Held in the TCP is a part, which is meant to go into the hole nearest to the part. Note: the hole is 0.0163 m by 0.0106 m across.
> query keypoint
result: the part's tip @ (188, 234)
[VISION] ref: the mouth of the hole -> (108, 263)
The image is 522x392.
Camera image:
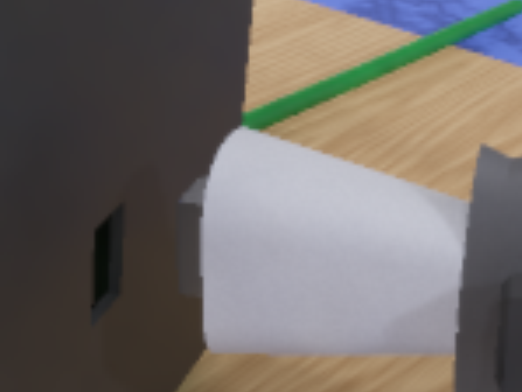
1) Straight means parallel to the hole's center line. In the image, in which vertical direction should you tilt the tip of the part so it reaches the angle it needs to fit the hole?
Up
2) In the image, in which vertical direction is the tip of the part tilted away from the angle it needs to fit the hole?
Down
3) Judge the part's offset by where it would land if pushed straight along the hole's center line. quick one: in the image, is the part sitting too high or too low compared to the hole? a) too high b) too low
a
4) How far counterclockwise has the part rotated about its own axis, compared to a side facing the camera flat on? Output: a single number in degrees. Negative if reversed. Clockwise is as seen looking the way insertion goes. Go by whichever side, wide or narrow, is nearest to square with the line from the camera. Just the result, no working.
28.5
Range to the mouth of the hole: 19.0 cm
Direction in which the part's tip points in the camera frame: [-0.94, -0.16, 0.31]
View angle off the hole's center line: 69.9°
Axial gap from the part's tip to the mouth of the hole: 12.0 mm
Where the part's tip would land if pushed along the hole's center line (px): (109, 215)
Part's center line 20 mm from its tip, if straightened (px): (325, 268)
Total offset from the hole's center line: 7.9 mm
